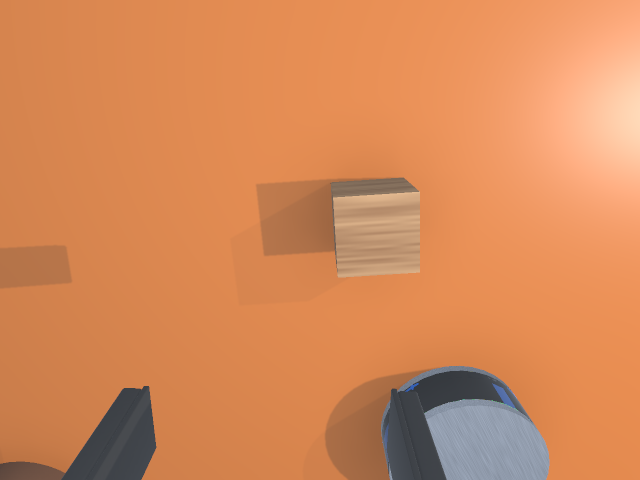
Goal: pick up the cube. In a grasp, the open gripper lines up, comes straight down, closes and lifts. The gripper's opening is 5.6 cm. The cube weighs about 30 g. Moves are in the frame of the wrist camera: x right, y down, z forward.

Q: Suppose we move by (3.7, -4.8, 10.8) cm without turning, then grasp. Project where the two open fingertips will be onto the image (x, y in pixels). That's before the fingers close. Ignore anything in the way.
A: (314, 227) and (429, 228)

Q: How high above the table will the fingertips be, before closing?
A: 1.6 cm

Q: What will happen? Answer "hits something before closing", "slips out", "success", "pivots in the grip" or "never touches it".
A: success
